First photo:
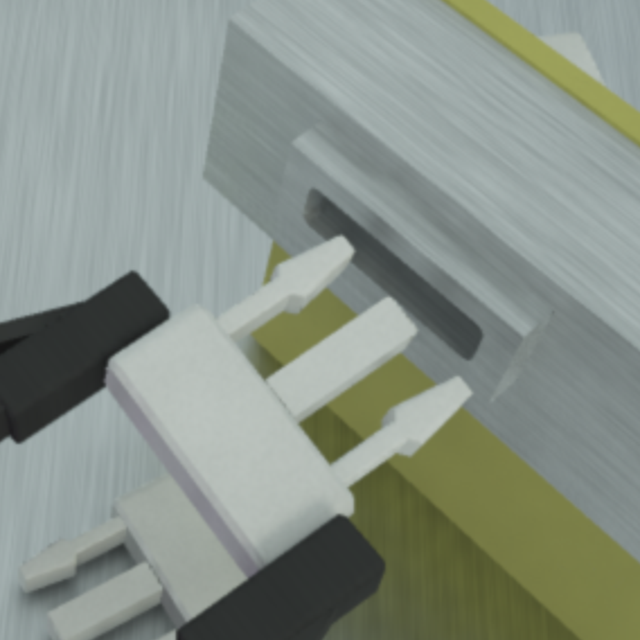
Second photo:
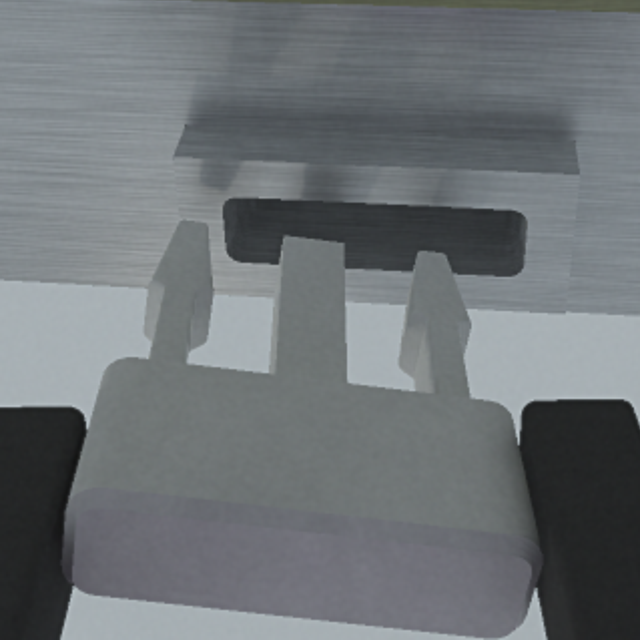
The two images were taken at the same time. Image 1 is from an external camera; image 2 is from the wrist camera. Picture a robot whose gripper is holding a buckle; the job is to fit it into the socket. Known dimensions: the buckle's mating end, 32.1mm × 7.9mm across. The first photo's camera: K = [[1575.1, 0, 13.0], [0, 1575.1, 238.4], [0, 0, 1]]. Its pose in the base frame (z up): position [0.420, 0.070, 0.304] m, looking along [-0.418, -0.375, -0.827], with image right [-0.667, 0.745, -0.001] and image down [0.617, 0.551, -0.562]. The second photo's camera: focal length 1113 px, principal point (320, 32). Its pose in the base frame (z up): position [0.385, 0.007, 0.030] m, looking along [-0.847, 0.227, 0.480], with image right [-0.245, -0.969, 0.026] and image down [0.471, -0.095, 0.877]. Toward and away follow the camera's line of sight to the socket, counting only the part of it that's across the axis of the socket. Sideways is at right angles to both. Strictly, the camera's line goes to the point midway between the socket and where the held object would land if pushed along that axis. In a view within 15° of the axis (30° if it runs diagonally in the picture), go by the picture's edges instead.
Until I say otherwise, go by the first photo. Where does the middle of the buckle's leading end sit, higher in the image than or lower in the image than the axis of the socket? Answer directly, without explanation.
lower
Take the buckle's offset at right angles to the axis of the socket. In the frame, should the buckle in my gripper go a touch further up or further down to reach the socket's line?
up
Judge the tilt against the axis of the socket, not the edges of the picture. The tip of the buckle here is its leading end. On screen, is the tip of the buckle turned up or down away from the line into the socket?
down
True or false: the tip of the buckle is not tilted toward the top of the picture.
True
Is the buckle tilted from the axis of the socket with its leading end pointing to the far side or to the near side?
near side
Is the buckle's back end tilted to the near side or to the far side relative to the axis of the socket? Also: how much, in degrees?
far side, 7.1°
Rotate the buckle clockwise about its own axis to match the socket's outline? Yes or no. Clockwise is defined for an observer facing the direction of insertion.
no
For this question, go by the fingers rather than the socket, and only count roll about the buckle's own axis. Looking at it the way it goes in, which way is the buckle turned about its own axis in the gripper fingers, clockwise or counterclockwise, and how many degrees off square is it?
9.7° clockwise
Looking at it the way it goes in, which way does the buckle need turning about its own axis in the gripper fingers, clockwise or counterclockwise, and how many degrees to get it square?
9.7° counterclockwise
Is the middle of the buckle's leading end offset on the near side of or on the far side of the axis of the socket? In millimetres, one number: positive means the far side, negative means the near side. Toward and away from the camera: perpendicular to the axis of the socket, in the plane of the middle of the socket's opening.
-2.1
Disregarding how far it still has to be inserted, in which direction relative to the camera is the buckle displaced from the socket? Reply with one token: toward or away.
toward
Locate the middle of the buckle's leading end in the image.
(398, 321)
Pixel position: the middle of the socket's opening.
(389, 272)
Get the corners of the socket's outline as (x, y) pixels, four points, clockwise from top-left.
(310, 183), (486, 331), (470, 364), (301, 219)
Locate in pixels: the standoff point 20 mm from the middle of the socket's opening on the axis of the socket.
(294, 349)
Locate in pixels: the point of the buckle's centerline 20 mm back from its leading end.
(289, 396)
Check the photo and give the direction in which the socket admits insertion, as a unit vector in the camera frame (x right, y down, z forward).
[0.76, -0.54, 0.36]
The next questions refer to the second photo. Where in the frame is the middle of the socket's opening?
(372, 237)
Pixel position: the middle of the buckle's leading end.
(308, 267)
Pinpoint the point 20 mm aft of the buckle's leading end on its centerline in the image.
(305, 395)
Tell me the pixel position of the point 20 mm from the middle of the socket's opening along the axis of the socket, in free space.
(358, 371)
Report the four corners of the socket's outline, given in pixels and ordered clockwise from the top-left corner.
(221, 196), (528, 210), (523, 277), (226, 262)
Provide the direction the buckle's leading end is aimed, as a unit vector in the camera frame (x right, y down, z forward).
[0.00, -0.39, 0.92]
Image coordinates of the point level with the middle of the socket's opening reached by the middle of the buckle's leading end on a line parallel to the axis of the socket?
(314, 235)
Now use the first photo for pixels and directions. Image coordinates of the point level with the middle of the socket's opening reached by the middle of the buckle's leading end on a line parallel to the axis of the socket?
(423, 300)
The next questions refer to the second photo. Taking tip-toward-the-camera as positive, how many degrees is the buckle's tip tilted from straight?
-6.4 degrees
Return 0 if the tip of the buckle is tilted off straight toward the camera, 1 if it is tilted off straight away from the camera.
1
